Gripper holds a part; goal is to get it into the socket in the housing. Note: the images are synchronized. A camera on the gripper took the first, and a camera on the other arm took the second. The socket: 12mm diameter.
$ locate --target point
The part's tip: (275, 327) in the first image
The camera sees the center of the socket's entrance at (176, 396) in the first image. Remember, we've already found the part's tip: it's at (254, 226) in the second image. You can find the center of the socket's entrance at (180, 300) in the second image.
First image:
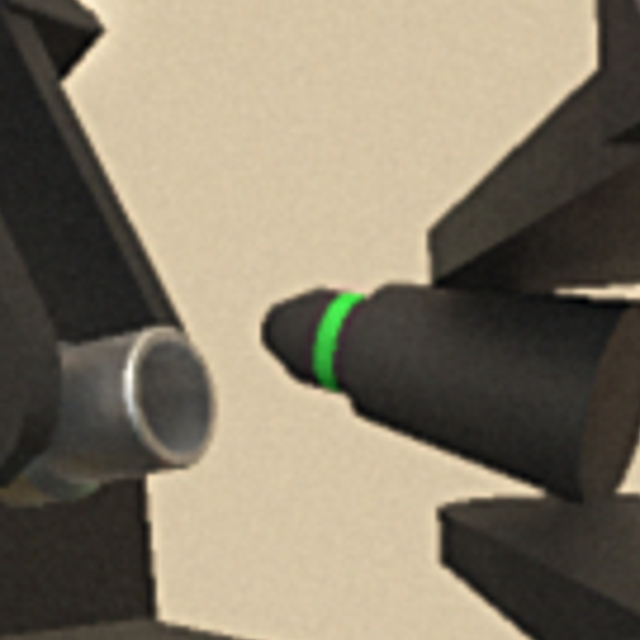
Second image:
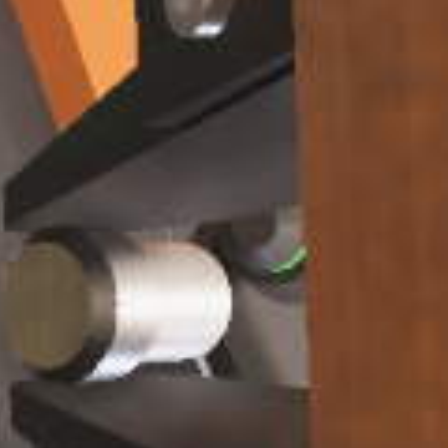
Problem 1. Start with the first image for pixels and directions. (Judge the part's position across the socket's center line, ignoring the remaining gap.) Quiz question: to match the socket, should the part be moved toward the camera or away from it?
Toward it

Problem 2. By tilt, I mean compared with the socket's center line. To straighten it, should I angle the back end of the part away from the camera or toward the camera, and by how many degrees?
Away from the camera, 4 degrees

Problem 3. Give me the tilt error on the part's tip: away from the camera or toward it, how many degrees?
Away from the camera, 4°
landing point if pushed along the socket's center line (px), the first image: (219, 339)
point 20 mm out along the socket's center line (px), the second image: (266, 298)

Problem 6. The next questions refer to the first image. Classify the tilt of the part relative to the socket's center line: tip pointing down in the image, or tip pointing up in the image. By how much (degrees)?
up, 21 degrees
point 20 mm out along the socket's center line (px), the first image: (343, 364)
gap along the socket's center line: 7.5 mm
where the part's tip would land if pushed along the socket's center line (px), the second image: (219, 224)
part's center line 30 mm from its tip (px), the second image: (290, 242)
